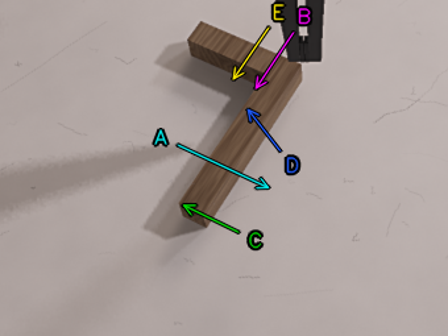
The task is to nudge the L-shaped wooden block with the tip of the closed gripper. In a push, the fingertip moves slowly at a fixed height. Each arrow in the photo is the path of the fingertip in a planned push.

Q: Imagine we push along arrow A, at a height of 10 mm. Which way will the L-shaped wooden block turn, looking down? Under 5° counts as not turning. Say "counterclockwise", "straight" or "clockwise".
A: counterclockwise
